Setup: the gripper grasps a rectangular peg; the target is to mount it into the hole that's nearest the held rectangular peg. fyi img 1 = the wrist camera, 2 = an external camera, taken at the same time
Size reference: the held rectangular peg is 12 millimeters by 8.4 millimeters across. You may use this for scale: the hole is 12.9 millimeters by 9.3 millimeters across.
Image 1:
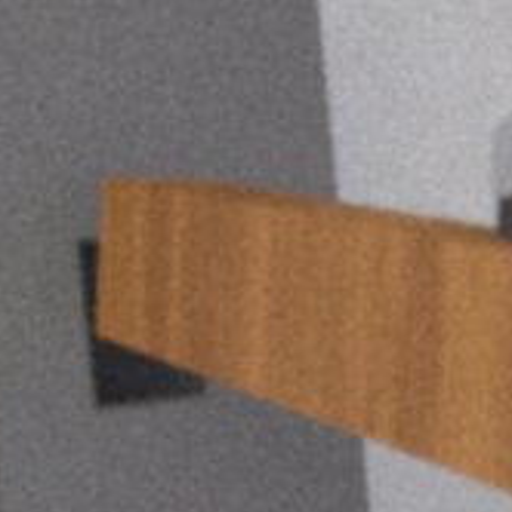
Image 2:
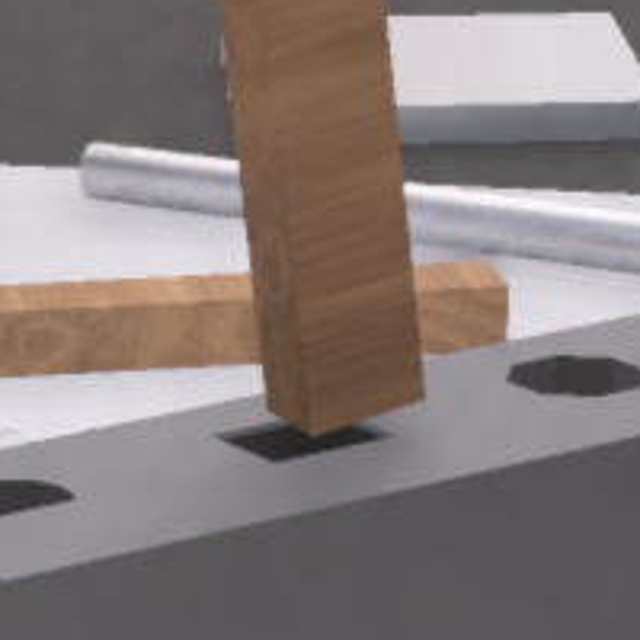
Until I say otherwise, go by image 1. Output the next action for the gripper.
Swing the rectangular peg's rear end 8° toward the top of the picture, pivoting on its tip. Turn it 5° counterclockwise, as seen from its rear end. Shift the rectangular peg 4.8 mm toward the bottom of the picture. Then slide it straight in.
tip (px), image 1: (150, 256)
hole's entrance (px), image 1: (146, 318)
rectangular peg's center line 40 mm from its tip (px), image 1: (429, 330)
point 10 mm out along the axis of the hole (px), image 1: (197, 318)
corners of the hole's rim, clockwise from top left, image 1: (81, 241), (192, 230), (208, 392), (98, 407)
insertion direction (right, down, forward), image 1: [-0.39, 0.02, 0.92]
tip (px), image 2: (346, 405)
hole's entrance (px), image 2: (303, 435)
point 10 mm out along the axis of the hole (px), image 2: (303, 330)
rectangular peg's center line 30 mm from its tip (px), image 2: (312, 94)
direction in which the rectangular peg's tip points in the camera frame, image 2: [0.12, 0.90, 0.42]
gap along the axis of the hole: 2.1 mm
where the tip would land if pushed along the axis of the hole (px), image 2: (346, 426)
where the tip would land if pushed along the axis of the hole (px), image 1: (140, 257)
